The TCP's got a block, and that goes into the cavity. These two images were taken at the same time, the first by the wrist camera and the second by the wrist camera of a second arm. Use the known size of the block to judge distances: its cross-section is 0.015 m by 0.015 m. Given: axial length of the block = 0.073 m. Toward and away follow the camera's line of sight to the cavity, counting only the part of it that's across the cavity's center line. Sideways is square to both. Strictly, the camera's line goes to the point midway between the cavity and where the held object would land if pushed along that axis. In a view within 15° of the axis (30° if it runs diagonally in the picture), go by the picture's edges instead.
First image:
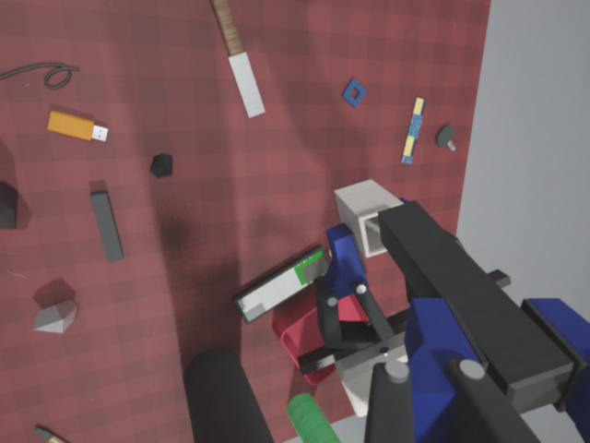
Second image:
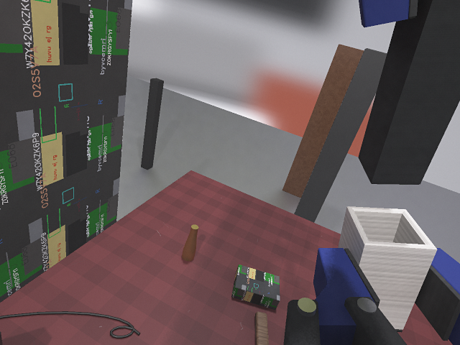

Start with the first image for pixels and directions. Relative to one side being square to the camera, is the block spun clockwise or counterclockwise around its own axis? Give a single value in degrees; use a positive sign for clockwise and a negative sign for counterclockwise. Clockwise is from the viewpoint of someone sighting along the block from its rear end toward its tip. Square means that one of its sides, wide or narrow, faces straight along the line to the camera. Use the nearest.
26

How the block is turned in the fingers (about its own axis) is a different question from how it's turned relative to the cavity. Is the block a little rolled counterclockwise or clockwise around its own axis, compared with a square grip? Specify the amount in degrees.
counterclockwise, 13°

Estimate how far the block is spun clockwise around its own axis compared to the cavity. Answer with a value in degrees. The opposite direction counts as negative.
-1

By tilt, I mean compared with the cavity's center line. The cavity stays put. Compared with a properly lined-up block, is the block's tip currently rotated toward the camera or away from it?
The tip is rotated 8° toward the camera.

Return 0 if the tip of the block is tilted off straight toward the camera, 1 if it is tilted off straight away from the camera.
0

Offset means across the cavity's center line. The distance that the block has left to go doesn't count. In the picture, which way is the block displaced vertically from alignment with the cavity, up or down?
Up

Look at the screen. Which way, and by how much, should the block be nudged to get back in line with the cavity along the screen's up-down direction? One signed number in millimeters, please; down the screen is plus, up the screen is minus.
+6.6 mm

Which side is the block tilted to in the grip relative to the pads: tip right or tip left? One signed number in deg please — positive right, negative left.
-12

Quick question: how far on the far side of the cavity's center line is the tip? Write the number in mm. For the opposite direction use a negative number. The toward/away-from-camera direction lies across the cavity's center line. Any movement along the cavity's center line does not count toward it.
-9.3

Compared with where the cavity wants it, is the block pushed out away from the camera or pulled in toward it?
Pulled in

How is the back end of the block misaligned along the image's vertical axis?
Tilted down

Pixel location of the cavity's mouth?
(384, 231)

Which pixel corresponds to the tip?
(396, 220)

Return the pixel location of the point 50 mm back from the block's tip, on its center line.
(475, 317)

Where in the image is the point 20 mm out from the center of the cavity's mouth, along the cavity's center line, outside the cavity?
(405, 252)

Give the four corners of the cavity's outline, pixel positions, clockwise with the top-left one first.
(364, 220), (399, 209), (404, 241), (370, 252)

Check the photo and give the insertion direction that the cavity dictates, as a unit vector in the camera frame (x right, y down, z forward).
[-0.18, -0.38, 0.91]

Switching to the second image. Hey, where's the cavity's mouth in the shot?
(387, 224)

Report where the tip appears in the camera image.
(386, 172)

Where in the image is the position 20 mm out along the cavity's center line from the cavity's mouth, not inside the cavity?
(404, 170)

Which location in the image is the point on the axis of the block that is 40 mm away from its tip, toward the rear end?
(431, 48)

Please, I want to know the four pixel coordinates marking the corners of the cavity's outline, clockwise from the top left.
(354, 209), (402, 211), (426, 243), (369, 239)

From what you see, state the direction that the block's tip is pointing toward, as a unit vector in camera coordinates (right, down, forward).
[0.05, 0.79, 0.61]

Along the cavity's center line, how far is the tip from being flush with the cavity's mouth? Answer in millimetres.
13.8 mm

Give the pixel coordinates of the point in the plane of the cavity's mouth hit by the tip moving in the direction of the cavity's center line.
(376, 205)

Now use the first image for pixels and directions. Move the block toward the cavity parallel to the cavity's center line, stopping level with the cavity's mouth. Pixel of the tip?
(382, 207)

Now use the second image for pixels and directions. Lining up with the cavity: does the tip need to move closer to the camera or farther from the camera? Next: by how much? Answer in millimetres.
closer, 10.4 mm

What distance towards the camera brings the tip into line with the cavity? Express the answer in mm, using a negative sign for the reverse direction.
10.4

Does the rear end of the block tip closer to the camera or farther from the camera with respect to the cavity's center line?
closer

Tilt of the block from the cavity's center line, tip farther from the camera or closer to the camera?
farther
